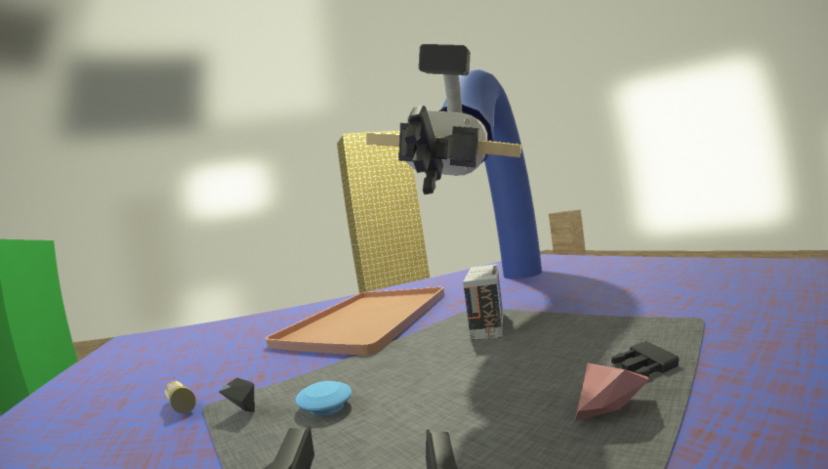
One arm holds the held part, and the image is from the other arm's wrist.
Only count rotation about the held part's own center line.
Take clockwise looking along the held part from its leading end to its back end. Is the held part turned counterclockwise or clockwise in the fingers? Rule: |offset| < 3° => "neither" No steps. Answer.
counterclockwise
